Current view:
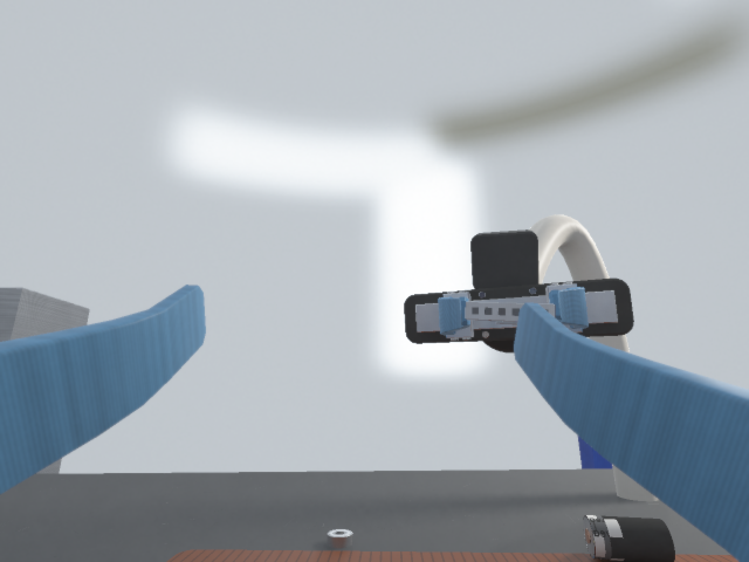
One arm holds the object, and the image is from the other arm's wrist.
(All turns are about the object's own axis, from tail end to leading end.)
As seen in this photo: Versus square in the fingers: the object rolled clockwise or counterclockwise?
Clockwise
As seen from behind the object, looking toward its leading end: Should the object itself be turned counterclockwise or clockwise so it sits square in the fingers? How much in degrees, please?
Clockwise, 6 deg
